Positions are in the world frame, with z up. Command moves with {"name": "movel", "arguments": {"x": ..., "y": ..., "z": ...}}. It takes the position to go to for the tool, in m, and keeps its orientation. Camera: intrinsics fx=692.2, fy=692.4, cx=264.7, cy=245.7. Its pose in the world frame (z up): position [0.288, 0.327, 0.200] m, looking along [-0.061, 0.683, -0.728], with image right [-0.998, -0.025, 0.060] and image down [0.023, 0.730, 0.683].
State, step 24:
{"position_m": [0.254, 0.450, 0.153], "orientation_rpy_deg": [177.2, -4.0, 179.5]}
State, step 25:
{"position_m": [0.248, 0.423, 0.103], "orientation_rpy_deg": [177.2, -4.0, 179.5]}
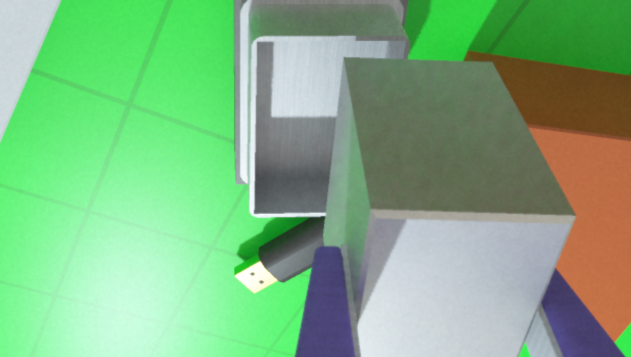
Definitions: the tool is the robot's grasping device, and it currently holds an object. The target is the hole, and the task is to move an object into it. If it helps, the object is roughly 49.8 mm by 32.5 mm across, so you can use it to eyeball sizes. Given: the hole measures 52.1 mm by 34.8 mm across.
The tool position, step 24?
[0.254, 0.450, 0.153]
